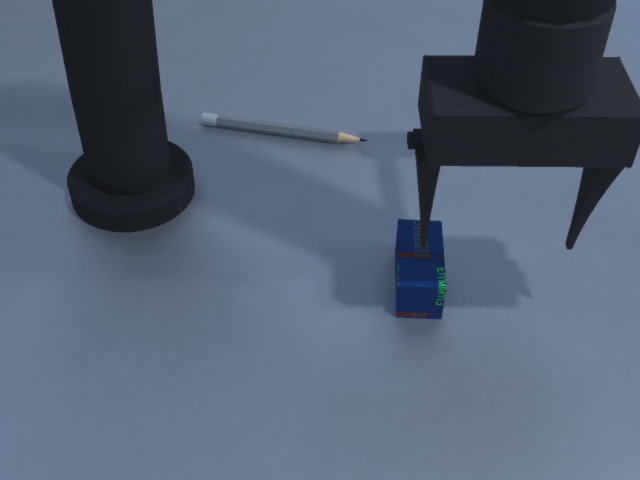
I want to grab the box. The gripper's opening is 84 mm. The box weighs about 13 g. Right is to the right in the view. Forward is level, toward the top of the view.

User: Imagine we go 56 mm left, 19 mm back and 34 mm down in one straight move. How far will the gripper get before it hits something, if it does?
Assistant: All the way
